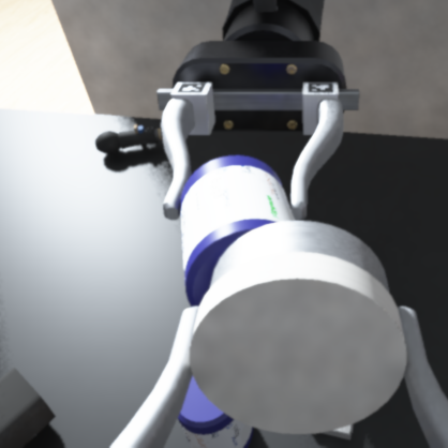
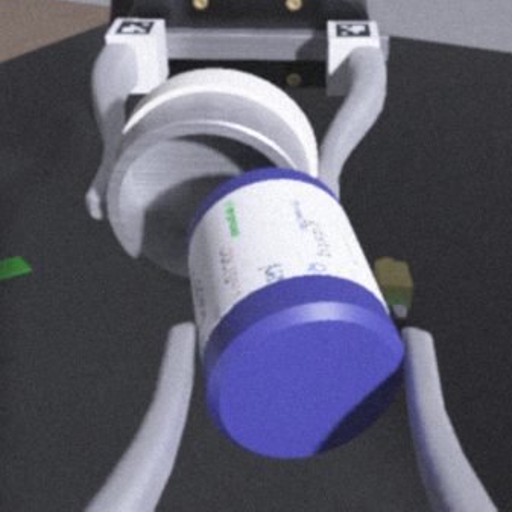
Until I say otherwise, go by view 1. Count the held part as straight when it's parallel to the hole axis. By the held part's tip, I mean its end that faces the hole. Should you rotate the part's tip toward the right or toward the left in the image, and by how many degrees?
Toward the left, 14°
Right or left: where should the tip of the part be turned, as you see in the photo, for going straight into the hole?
left
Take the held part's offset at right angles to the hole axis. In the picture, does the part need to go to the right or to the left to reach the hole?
It needs to go to the right.
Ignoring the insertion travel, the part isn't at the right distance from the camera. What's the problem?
It's too far from the camera.
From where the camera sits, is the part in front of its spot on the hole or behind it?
behind
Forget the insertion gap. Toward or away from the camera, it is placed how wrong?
Too far away from the camera
